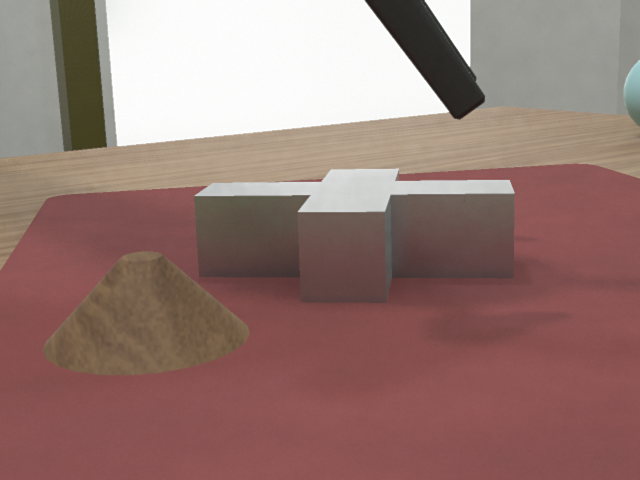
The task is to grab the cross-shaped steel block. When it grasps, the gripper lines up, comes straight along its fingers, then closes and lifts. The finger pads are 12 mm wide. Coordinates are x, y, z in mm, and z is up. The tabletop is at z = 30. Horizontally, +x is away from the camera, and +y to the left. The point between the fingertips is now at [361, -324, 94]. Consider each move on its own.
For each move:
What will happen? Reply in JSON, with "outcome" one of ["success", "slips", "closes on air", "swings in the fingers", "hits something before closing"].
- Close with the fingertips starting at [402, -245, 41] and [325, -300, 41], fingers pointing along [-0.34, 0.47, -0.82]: {"outcome": "swings in the fingers"}
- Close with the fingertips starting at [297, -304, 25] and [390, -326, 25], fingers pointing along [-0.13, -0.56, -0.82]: {"outcome": "hits something before closing"}
